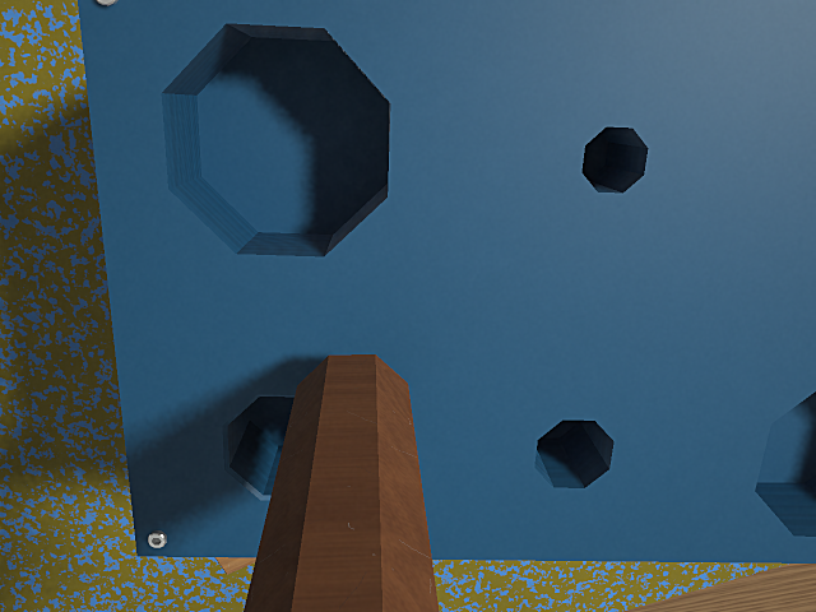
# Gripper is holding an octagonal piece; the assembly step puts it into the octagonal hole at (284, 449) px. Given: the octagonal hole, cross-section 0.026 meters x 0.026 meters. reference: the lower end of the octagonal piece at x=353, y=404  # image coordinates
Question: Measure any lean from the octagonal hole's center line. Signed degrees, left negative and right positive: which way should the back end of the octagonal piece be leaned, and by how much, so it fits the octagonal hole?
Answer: -2°
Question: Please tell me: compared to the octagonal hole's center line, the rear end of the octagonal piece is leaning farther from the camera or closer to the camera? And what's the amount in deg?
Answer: farther, 1 degree
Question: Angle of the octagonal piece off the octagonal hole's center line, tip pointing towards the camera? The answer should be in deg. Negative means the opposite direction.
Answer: 1
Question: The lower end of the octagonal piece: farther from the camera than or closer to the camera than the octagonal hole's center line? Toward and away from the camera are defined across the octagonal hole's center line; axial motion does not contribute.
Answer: closer
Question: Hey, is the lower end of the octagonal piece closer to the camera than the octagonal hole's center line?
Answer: yes
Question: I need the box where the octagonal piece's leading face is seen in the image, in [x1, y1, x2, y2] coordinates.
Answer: [297, 354, 408, 452]
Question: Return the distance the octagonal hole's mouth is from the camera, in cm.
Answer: 15.1 cm
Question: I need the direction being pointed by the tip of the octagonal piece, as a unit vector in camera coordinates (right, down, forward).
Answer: [-0.06, -0.33, 0.94]
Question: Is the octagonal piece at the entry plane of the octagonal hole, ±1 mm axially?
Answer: no
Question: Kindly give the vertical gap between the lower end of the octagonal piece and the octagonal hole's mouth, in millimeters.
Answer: 11.5 mm
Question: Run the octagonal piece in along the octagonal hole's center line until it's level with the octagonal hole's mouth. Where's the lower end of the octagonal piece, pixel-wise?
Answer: x=355, y=381
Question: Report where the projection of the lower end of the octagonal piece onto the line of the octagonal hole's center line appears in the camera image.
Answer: x=275, y=477
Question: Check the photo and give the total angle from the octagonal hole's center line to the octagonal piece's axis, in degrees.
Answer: 2 degrees
